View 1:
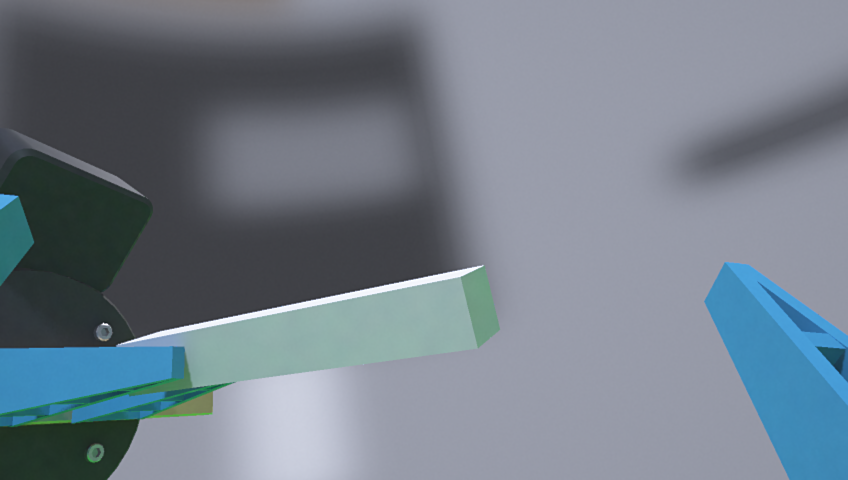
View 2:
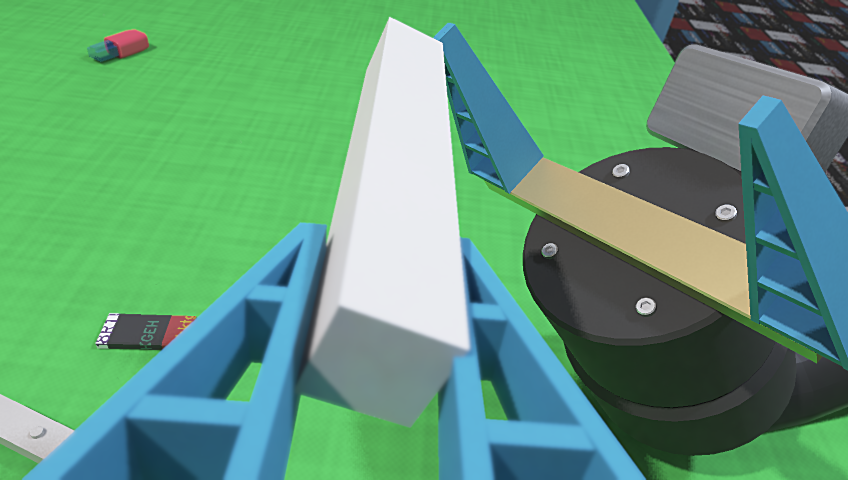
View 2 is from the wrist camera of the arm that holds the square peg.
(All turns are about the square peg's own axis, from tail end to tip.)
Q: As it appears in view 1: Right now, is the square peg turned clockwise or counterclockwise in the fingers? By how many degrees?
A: counterclockwise, 19 degrees
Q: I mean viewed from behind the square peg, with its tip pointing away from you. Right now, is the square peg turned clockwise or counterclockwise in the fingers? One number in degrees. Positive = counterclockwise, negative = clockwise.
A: -19
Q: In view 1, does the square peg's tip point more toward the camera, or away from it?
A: toward
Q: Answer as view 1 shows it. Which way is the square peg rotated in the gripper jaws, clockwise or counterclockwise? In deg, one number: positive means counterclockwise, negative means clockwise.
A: 19
